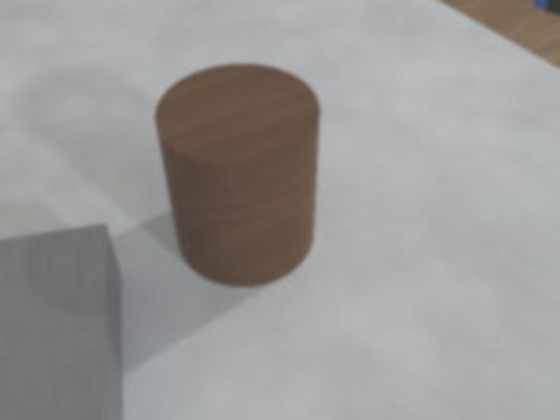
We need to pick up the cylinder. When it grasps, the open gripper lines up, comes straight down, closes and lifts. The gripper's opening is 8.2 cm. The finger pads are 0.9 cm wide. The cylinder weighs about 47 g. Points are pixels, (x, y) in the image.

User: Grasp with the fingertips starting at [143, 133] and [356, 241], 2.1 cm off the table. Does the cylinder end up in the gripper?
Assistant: Yes.
